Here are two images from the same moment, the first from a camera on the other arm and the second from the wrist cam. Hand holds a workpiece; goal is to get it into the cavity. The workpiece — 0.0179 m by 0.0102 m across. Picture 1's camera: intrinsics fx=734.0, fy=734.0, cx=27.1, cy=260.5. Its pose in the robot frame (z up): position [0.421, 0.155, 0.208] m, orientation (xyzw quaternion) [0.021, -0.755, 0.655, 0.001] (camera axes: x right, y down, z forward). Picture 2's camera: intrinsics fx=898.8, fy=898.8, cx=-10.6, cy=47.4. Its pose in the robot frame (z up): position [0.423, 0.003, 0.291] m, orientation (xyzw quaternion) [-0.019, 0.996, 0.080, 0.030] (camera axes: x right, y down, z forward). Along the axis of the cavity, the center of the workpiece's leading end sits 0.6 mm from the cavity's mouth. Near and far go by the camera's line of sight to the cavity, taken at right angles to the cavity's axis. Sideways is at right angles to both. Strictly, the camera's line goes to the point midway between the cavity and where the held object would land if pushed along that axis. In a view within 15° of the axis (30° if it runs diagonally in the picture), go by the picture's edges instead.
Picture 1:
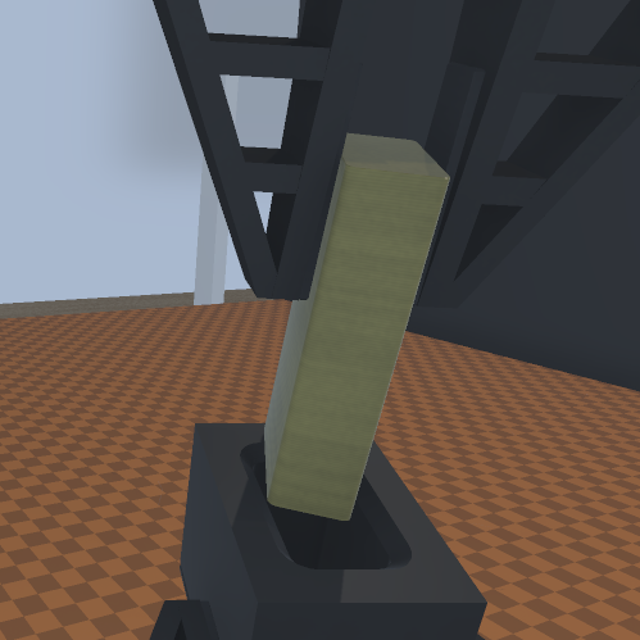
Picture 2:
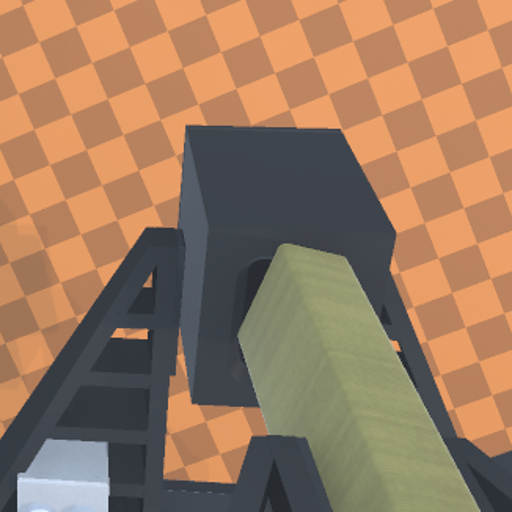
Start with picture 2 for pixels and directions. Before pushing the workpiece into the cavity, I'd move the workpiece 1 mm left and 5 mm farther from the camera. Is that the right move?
No. Tilt the workpiece's back end 3 degrees left, pivoting on its leading end. Twist it 15 degrees counterclockwise, as seen from its back end. Then make that move, and push it straight in.
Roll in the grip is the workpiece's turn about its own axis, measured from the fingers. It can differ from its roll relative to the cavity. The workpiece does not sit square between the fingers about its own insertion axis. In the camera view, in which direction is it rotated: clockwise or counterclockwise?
Clockwise
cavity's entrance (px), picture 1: [318, 498]
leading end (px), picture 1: [303, 470]
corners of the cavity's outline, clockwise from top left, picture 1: [250, 450], [335, 450], [400, 556], [297, 556]
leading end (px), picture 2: [291, 298]
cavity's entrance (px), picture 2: [287, 324]
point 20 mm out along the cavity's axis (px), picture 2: [321, 433]
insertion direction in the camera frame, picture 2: [0.09, -0.41, 0.91]
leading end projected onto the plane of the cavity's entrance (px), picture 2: [290, 296]
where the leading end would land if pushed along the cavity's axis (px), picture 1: [302, 473]
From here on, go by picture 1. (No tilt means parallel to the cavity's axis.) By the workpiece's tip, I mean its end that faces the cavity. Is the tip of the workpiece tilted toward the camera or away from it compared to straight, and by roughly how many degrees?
Toward the camera, 2°
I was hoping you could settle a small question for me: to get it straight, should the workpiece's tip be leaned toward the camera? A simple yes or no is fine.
No
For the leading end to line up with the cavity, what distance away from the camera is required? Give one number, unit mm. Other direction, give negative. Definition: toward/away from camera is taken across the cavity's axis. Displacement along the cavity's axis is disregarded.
-4
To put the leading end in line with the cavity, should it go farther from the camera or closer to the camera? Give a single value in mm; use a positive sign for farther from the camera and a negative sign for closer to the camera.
-4
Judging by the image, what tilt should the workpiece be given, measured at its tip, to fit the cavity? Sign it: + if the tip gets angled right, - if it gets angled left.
3°
